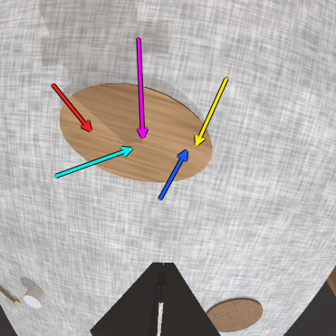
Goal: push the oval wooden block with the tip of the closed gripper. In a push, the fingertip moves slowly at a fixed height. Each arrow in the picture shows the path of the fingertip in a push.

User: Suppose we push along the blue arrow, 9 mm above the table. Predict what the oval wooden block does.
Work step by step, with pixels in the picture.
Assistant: The push goes from (160, 198) to (185, 151).
In the picture, it goes mostly up.
The center of mass is at (134, 132).
The push's line passes right of the center of mass.
Pushing up, right of the center of mass, turns it counterclockwise.
Answer: It slides, and turns counterclockwise by about 25° (seen from above).
